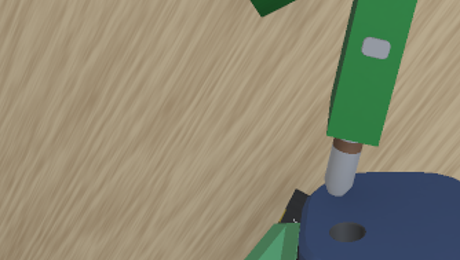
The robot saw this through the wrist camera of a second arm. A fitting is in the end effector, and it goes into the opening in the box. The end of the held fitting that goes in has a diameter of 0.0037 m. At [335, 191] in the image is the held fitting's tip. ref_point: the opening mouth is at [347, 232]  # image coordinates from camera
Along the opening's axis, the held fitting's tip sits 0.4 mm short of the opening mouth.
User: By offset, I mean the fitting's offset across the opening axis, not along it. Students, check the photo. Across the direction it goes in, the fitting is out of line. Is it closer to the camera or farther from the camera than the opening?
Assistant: Farther
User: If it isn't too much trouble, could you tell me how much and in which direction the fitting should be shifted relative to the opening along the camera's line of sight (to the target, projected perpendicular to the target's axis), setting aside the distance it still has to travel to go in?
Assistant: 8.9 mm toward the camera
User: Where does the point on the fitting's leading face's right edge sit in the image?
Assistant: [344, 193]
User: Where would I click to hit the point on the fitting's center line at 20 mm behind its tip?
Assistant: [372, 47]
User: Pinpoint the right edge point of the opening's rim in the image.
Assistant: [364, 231]
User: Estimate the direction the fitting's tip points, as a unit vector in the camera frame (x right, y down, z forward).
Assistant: [-0.24, 0.80, 0.54]
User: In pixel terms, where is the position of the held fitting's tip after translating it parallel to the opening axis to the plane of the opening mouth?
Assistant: [335, 193]
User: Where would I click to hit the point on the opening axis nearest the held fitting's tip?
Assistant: [347, 229]
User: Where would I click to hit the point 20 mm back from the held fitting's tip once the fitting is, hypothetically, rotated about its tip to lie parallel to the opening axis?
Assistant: [330, 43]
